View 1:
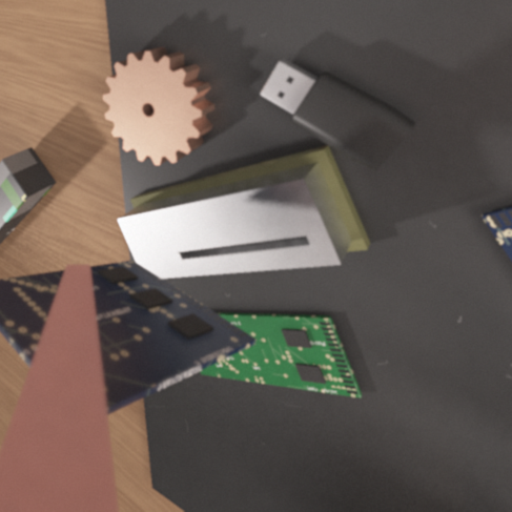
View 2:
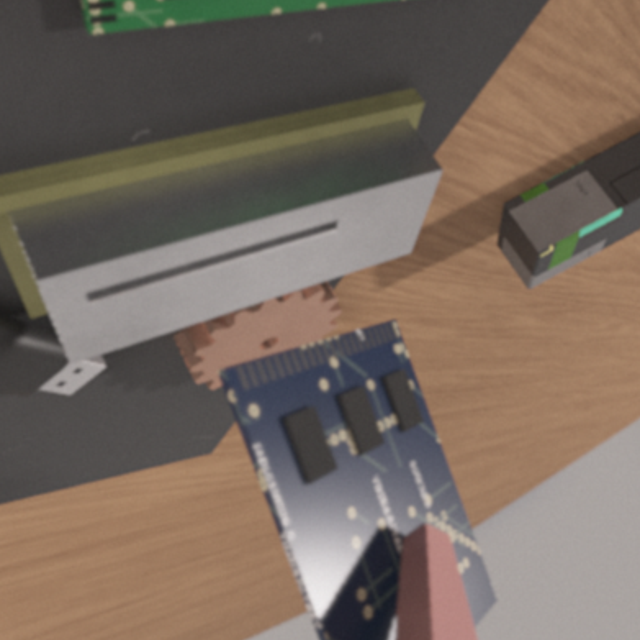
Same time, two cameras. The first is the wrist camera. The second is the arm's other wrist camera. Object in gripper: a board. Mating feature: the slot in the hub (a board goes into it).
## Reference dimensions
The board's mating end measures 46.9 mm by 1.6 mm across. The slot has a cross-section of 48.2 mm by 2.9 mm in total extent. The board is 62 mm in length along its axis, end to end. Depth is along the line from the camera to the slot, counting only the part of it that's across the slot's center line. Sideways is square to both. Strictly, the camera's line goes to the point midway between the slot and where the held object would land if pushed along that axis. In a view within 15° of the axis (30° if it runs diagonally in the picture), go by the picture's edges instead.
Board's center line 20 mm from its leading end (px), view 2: [360, 448]
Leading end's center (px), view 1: [186, 296]

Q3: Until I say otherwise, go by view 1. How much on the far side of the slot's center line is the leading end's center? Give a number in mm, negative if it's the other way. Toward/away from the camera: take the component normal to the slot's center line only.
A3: 8

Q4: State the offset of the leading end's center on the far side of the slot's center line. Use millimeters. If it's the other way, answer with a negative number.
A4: 8
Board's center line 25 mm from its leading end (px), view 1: [131, 311]
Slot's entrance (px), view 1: [236, 249]
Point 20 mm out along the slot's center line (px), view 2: [270, 347]
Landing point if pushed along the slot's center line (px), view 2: [262, 238]
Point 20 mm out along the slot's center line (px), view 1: [209, 281]
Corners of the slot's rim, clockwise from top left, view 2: [86, 293], [339, 220], [337, 230], [89, 303]

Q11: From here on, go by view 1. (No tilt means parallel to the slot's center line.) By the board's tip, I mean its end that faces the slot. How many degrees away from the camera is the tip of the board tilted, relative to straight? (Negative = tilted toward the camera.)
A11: 14.0°

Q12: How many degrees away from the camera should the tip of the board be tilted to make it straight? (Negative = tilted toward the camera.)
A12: -14.0°
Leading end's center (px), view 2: [320, 340]
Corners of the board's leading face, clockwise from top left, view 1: [134, 260], [255, 338], [253, 343], [133, 264]

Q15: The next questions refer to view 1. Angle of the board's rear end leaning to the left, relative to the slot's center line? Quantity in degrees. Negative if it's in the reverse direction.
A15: 18.2

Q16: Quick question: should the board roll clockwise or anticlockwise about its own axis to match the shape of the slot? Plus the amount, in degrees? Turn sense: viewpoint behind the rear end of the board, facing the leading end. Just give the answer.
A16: Anticlockwise, 30.8°
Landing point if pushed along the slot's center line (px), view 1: [220, 259]
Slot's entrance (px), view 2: [222, 259]
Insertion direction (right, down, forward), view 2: [-0.49, -0.82, 0.29]

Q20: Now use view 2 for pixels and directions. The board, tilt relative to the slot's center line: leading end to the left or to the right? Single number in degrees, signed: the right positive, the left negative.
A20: 8.6

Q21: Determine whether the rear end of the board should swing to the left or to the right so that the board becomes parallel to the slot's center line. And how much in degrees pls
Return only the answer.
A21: Right, 8.6°
